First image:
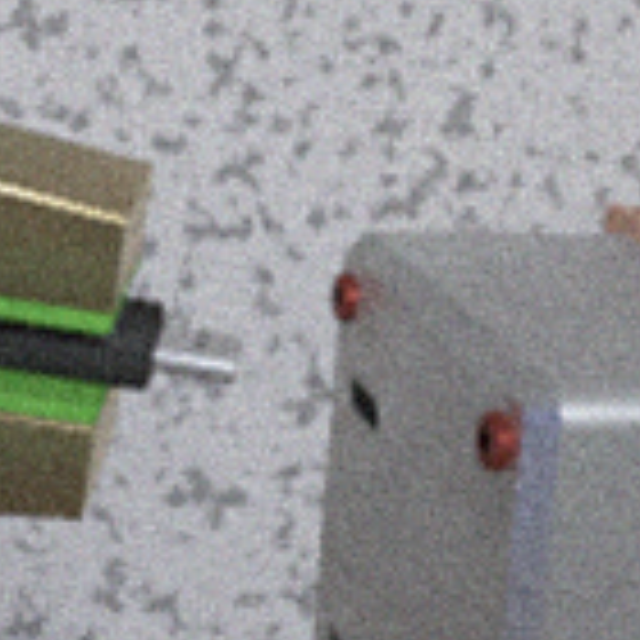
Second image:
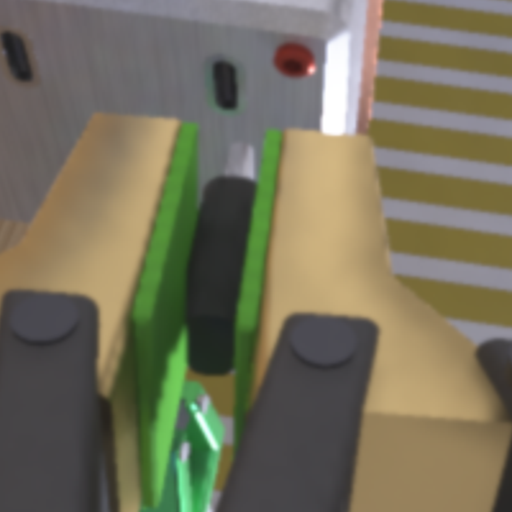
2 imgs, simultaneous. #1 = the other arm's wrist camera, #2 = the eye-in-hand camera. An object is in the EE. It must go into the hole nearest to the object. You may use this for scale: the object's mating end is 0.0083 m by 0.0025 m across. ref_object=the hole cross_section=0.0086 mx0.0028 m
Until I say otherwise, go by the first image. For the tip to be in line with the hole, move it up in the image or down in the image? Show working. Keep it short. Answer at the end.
Tip at x=239, y=360, hole at x=365, y=404
Gap along the axis ≈ 11.4 mm
Pushed straight in, it lands at x=369, y=359
Its miss has a component of 45.0 px up in the image
Scale that way ≈ 11.67 px/mm
Offset = 45.0 / 11.67 = 3.9 mm
Answer: Down

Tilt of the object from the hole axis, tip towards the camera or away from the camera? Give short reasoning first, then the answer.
If it were straight, the object would be seen about 76° from end-on
It's seen about 91° from end-on
Its back end leans 91 - 76 = 15° away from the camera, so its tip points towards the camera
Answer: Towards

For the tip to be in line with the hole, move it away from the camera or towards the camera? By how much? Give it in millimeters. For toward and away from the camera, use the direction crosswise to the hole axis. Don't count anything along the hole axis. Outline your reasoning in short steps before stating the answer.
The first image: tip at x=239, y=360, hole at x=365, y=404
The second image: tip at x=241, y=172, hole at x=225, y=85
Let g be the gap along the axis, d the offset away from the first image's camera, and s the offset downward in the first image
s ≈ -3.9 mm
In the first image it looks 10.5 mm out along the axis: 0.96 g + 0.29 d = 10.5
In the second image it looks 8.4 mm out along the axis: 0.78 g - 0.55 d + 0.31 s = 8.4
Solving: g = 11.4 mm, d = -1.4 mm
Answer: 1.4 mm away

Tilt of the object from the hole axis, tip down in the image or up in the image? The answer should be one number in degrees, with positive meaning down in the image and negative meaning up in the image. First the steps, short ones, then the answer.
Tip at x=239, y=360
10 mm back along its center line: x=121, y=340
If it were straight, that would be at x=121, y=360
The difference has a component of 20.4 px up in the image
At about 12.02 px/mm, that's 20.4 / 12.02 = 1.7 mm
Its back end leans asin(1.7 / 10) = 10° that way, so its tip points down in the image
Answer: 10

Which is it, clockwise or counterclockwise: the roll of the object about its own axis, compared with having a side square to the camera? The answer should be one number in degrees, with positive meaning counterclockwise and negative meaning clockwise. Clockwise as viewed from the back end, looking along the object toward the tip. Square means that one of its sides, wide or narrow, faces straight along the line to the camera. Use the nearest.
-16
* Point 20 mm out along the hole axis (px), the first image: x=135, y=407
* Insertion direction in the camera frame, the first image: [0.96, 0.01, 0.28]
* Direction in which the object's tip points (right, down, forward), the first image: [0.99, 0.16, 0.03]
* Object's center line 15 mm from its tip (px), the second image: x=224, y=268
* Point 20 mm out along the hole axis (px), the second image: x=185, y=233
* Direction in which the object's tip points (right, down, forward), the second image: [0.04, -0.61, 0.79]
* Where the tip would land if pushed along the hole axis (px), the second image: x=261, y=91
